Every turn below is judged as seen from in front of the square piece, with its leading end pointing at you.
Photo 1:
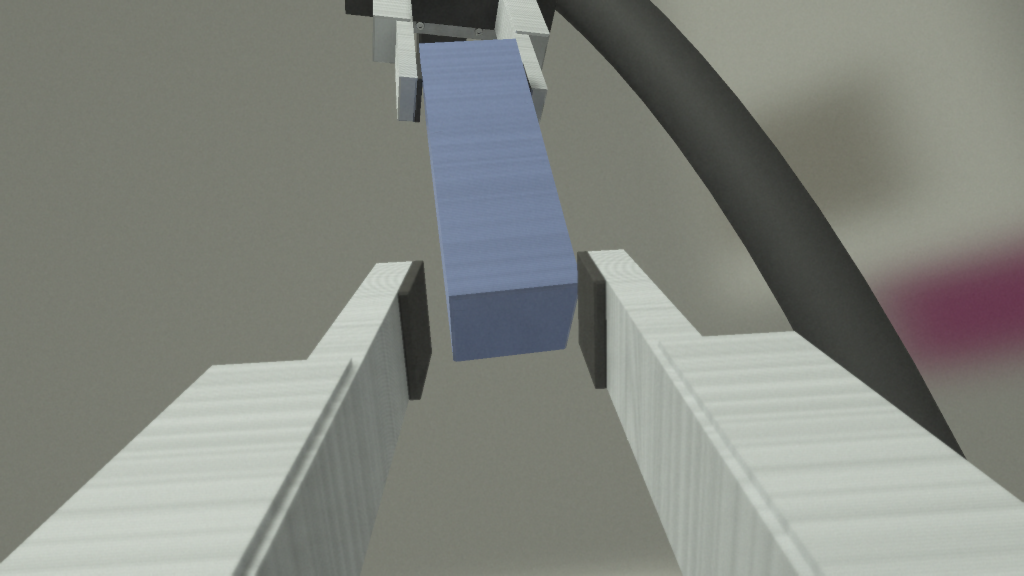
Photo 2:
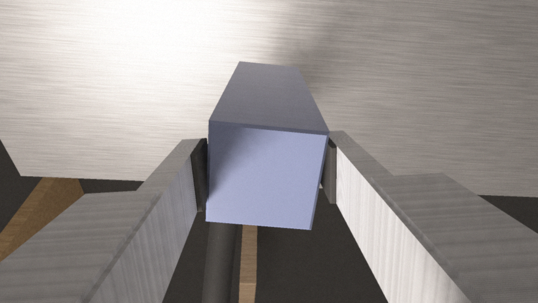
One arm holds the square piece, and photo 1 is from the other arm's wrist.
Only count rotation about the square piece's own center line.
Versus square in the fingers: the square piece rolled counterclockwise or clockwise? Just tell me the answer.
Counterclockwise
